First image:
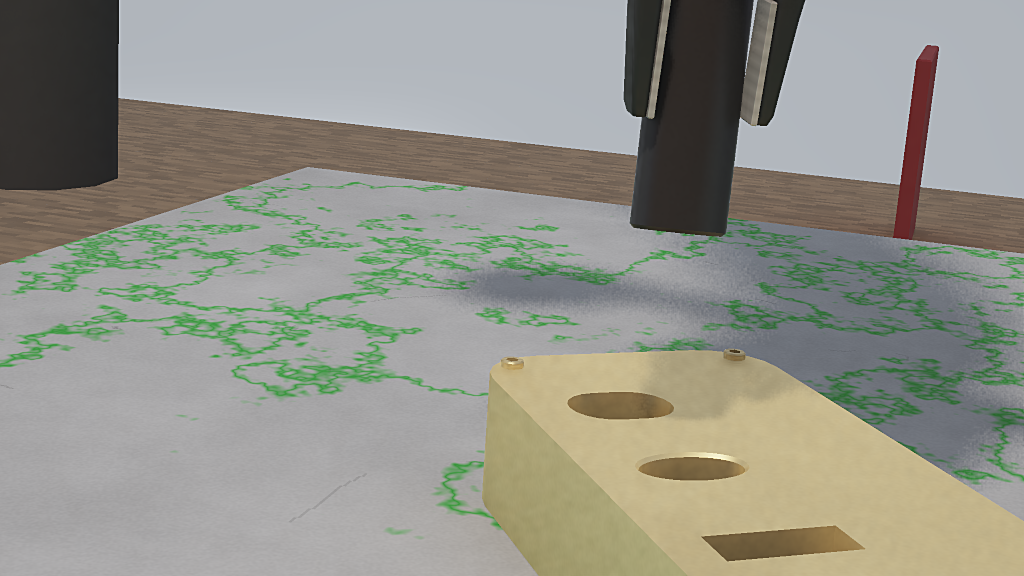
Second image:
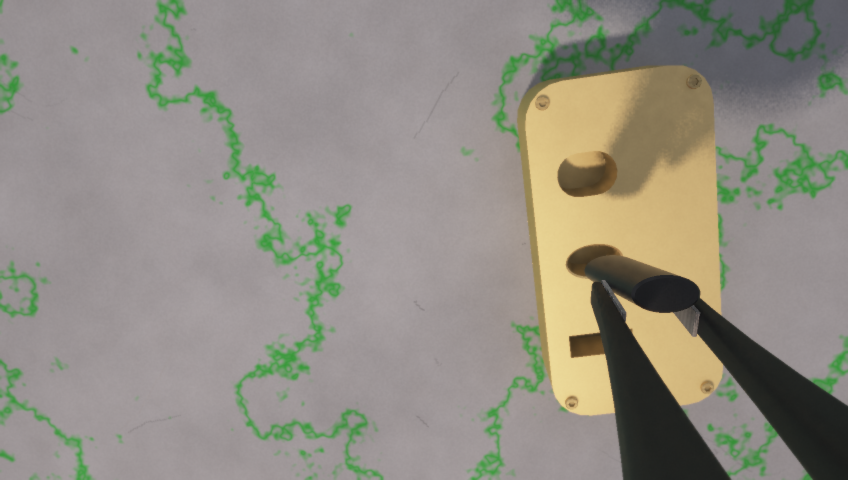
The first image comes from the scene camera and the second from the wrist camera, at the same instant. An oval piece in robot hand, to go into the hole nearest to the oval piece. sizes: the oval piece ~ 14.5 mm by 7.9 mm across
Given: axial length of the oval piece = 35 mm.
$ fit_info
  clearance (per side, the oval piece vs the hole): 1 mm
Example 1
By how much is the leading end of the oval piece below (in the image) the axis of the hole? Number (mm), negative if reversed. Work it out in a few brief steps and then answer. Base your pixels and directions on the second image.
Leading end at (611, 270), hole at (594, 261)
Gap along the axis ≈ 33.3 mm
Pushed straight in, it lands at (585, 238)
Its miss has a component of 23.2 px up in the image
Scale that way ≈ 3.16 px/mm
Offset = 23.2 / 3.16 = 7.3 mm
=> -7.3

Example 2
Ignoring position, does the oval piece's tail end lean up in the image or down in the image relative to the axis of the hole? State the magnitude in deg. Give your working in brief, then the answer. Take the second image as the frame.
Leading end at (611, 270)
30 mm back along its center line: (657, 290)
If it were straight, that would be at (645, 311)
The difference has a component of 20.5 px up in the image
At about 4.47 px/mm, that's 20.5 / 4.47 = 4.6 mm
Its tail end leans asin(4.6 / 30) = 9° that way, so its leading end points down in the image
=> Up, 9°

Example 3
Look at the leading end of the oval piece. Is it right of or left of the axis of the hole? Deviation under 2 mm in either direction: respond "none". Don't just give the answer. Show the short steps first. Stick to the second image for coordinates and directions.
Leading end at (611, 270), hole at (594, 261)
Gap along the axis ≈ 33.3 mm
Pushed straight in, it lands at (585, 238)
Its miss has a component of 10.7 px left
Scale that way ≈ 3.29 px/mm
Offset = 10.7 / 3.29 = 3.3 mm
=> Left

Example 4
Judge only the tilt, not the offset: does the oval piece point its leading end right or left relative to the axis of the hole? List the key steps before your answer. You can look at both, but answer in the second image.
Leading end at (611, 270)
30 mm back along its center line: (657, 290)
If it were straight, that would be at (645, 311)
The difference has a component of 10.3 px right
At about 4.75 px/mm, that's 10.3 / 4.75 = 2.2 mm
Its tail end leans asin(2.2 / 30) = 4° that way, so its leading end points left
=> Left

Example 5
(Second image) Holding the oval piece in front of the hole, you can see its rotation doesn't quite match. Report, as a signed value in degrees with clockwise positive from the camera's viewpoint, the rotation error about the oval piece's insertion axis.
+8 degrees

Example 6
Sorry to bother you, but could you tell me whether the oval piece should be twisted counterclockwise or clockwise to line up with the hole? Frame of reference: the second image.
Counterclockwise

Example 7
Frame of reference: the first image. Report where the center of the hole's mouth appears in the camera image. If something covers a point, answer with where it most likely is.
(692, 466)

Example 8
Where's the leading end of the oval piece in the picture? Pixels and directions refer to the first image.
(677, 232)

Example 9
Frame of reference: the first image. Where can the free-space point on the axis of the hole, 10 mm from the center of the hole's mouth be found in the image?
(699, 401)

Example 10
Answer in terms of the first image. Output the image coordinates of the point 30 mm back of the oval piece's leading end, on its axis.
(701, 24)

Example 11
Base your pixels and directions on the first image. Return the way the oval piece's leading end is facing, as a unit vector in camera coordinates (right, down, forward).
[-0.11, 0.99, 0.08]

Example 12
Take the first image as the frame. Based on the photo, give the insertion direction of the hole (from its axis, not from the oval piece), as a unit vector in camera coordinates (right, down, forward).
[-0.06, 0.97, 0.24]

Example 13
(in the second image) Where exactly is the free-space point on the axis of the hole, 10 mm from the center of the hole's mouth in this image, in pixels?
(601, 271)

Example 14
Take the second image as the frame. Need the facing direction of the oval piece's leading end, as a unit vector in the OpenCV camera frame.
[-0.04, -0.10, 0.99]

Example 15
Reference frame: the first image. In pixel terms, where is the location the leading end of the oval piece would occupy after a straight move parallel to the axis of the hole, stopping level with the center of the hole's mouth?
(657, 448)

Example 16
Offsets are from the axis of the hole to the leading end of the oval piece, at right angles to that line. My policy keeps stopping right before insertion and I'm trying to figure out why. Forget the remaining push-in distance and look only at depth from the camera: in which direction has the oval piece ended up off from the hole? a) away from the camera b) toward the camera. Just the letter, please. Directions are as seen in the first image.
a

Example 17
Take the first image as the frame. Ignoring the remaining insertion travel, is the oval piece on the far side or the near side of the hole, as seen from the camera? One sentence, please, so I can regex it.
It is on the far side.
